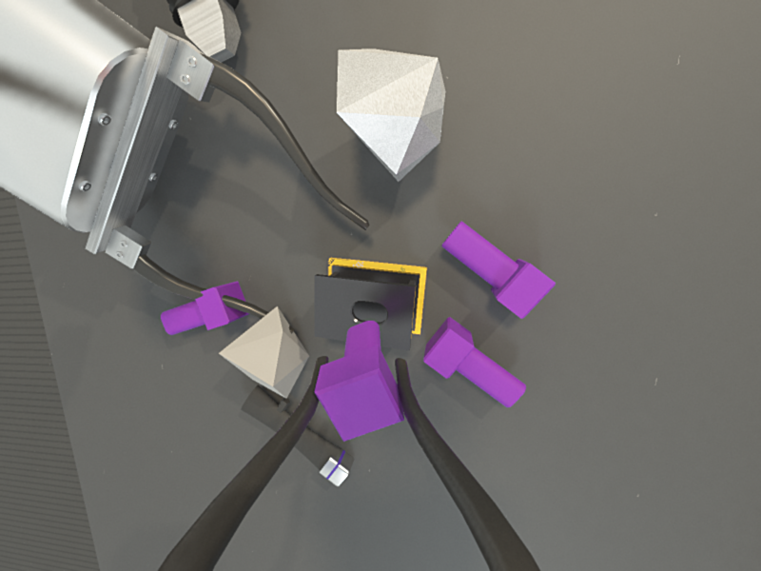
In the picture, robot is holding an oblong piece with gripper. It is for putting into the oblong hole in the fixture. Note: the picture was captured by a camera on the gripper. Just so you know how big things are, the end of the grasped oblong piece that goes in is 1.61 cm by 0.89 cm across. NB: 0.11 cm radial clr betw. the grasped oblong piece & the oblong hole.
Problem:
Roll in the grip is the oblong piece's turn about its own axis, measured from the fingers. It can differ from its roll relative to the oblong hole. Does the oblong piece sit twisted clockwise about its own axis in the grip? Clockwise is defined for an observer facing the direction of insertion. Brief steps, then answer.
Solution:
Across its tip, its midline runs from (349, 336) to (377, 325)
Square in the fingers, that would run from (347, 330) to (378, 331)
So it's rolled about 25° counterclockwise
Answer: no
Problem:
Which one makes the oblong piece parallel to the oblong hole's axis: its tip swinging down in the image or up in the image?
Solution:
down
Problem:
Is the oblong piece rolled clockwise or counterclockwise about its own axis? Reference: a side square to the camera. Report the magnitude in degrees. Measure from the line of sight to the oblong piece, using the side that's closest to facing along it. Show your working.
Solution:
Across its tip, its midline runs from (349, 336) to (377, 325)
Square to the camera, that would run from (347, 330) to (378, 331)
So it's rolled about 25° counterclockwise
Answer: counterclockwise, 25°
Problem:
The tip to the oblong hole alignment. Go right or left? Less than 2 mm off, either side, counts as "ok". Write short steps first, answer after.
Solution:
Tip at (363, 331), oblong hole at (368, 313)
Gap along the axis ≈ 9.4 mm
Pushed straight in, it lands at (368, 323)
Its miss has a component of 1.0 px left
Scale that way ≈ 1.93 px/mm
Offset = 1.0 / 1.93 = 0.5 mm
Answer: ok
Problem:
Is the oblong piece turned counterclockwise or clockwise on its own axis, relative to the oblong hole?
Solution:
counterclockwise
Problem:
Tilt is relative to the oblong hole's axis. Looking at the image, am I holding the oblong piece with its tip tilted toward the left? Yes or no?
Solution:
Yes
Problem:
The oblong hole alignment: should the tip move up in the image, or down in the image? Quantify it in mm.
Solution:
up, 5.7 mm
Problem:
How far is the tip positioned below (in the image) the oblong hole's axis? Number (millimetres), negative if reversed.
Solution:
5.7
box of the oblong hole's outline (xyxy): [351, 301, 386, 324]
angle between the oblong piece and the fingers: 0°
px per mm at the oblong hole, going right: 1.9
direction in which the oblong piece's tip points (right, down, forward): [-0.03, -0.34, 0.94]
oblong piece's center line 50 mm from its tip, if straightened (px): (324, 390)
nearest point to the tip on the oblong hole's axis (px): (364, 320)
